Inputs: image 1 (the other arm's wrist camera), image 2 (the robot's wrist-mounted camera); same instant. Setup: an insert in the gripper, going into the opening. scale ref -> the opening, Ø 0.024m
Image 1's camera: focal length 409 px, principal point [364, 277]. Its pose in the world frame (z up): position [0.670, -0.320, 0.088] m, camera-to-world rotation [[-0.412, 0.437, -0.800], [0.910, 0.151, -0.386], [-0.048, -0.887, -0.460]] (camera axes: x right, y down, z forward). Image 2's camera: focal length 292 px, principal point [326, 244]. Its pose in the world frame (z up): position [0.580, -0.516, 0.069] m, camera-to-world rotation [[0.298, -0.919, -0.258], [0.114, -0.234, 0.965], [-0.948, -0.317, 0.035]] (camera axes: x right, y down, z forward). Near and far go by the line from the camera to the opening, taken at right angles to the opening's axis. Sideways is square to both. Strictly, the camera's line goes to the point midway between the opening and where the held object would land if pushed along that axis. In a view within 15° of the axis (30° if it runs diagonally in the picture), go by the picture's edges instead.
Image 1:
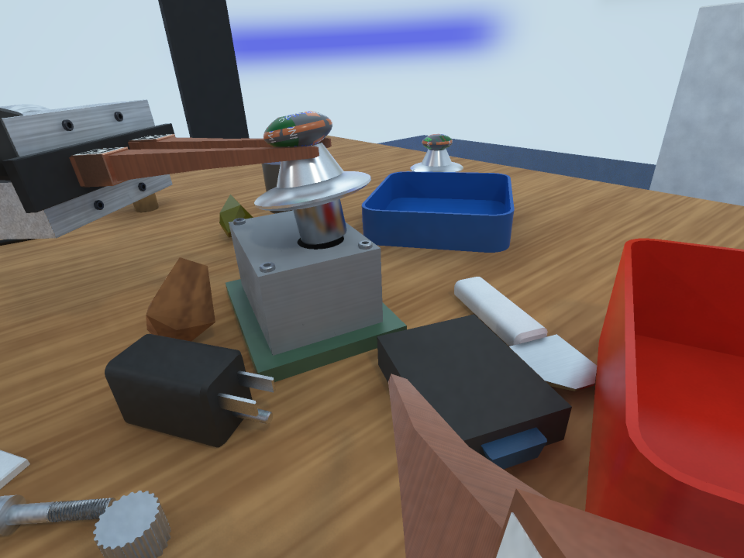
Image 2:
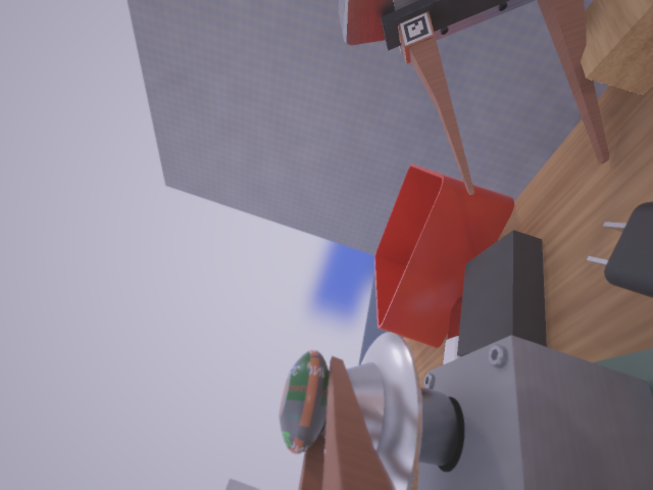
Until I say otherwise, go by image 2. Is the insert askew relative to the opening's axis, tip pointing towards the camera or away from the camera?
Away

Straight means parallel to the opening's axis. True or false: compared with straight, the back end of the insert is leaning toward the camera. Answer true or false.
true

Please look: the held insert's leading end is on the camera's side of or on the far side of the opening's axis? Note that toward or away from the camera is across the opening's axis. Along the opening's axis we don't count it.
Far side

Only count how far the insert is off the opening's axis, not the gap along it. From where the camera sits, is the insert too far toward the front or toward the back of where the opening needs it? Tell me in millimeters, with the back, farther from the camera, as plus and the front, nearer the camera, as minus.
+2.0 mm

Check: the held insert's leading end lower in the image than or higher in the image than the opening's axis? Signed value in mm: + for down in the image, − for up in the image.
-0.9

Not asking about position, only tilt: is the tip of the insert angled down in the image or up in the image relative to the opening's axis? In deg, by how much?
Up, 6°

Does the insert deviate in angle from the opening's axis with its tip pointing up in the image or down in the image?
Up

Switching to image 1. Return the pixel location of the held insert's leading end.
[324, 236]

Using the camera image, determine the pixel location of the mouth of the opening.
[320, 239]

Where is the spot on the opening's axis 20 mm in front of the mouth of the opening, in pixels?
[316, 202]

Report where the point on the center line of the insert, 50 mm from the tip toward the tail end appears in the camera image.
[299, 134]

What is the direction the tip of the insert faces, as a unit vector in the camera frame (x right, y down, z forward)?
[0.20, 0.90, 0.39]

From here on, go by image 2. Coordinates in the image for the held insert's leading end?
[439, 426]

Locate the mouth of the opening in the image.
[446, 432]

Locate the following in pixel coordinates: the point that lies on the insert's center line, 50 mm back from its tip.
[309, 399]

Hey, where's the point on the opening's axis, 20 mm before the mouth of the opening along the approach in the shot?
[394, 413]

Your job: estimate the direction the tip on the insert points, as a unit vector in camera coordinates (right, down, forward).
[0.95, 0.27, 0.12]

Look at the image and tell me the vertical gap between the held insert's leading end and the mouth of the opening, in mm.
2.0 mm

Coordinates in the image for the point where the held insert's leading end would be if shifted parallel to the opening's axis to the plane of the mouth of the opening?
[444, 428]

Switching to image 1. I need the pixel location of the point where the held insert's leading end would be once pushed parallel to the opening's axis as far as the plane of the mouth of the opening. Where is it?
[324, 240]

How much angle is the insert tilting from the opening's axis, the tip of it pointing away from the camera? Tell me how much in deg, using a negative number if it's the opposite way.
-5

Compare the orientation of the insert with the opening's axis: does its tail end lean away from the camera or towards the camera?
Away
